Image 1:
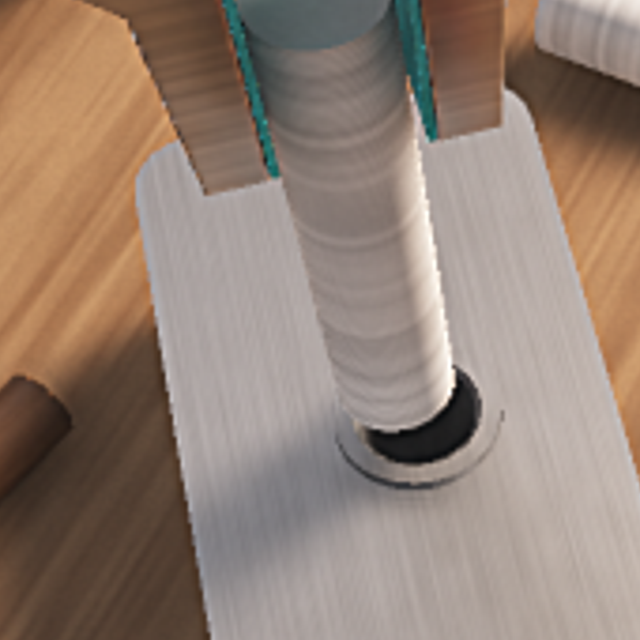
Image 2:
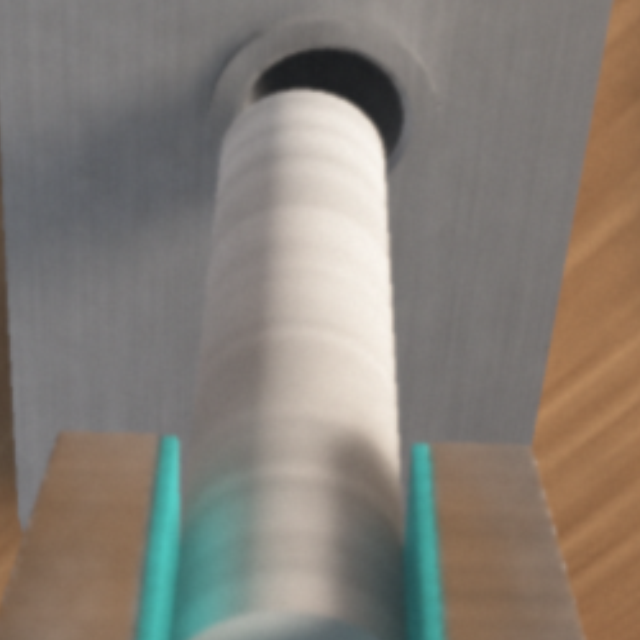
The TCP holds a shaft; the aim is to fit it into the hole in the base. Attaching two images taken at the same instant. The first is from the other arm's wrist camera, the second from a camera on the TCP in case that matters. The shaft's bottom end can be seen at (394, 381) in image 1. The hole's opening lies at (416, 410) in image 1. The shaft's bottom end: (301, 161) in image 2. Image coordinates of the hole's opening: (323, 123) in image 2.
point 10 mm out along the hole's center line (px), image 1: (408, 364)
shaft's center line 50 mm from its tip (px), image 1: (333, 86)
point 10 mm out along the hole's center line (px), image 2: (324, 179)
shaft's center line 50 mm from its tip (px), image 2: (291, 554)
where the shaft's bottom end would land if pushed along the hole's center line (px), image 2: (302, 121)
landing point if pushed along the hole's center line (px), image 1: (401, 413)
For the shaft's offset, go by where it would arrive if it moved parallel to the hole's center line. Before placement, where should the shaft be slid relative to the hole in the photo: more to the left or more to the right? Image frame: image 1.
It should be slid more to the right.
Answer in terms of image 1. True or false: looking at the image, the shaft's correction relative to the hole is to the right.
True
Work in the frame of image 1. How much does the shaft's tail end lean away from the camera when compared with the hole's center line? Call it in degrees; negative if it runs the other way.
0.4
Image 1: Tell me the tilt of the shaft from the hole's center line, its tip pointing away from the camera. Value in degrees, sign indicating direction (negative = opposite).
-0.4
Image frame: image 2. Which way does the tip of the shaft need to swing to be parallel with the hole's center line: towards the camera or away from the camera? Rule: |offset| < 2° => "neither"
neither
